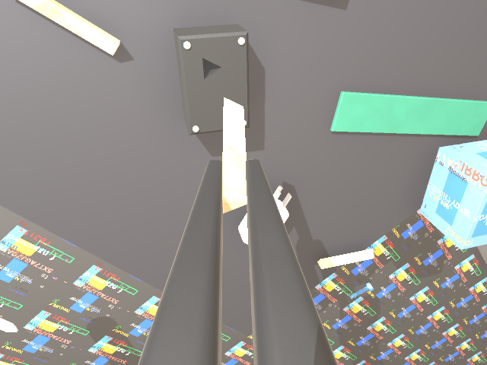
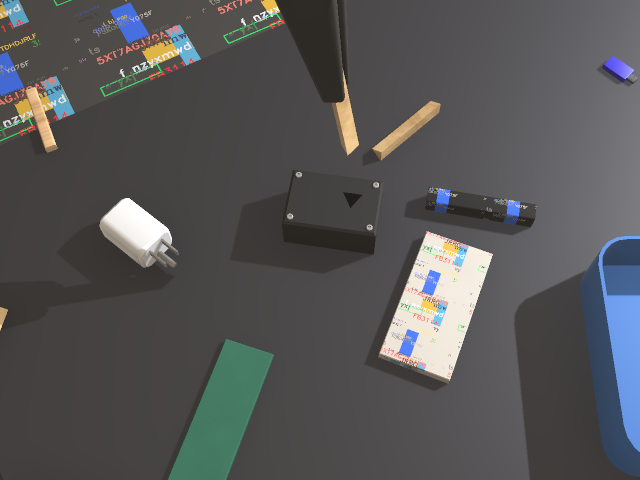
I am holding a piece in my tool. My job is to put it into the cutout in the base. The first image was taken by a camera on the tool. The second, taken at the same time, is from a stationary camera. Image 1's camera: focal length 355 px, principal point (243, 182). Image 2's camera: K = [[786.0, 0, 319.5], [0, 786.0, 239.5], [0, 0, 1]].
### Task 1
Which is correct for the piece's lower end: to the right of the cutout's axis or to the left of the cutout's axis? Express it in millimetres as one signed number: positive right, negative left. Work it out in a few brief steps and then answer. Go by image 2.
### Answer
Leading end at (349, 148), cutout at (352, 198)
Gap along the axis ≈ 66.4 mm
Pushed straight in, it lands at (347, 197)
Its miss has a component of 4.3 px left
Scale that way ≈ 1.33 px/mm
Offset = 4.3 / 1.33 = 3.2 mm
So: -3.2
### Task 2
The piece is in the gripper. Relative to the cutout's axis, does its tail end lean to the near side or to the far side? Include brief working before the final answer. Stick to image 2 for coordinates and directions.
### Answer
Leading end at (349, 148)
30 mm back along its center line: (341, 115)
If it were straight, that would be at (350, 123)
The difference has a component of 9.1 px to the far side
At about 1.27 px/mm, that's 9.1 / 1.27 = 7.2 mm
Its tail end leans asin(7.2 / 30) = 14° that way, so its leading end points to the near side
So: Far side
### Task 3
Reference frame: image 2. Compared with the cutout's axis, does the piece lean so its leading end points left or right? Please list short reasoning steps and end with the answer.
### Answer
Leading end at (349, 148)
30 mm back along its center line: (341, 115)
If it were straight, that would be at (350, 123)
The difference has a component of 9.0 px left
At about 1.54 px/mm, that's 9.0 / 1.54 = 5.8 mm
Its tail end leans asin(5.8 / 30) = 11° that way, so its leading end points right
So: Right
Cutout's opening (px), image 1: (209, 68)
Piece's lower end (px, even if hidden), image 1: (230, 106)
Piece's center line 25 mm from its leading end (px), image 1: (230, 134)
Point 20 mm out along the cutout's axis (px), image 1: (214, 76)
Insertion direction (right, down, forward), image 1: [-0.25, -0.52, 0.82]
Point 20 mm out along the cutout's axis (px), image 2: (352, 184)
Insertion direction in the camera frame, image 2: [0.01, 0.45, 0.89]
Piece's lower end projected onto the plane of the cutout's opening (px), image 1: (209, 73)
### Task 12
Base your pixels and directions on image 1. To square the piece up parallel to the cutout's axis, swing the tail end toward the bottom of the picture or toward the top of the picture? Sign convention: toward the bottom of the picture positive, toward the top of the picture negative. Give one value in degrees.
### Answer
-13
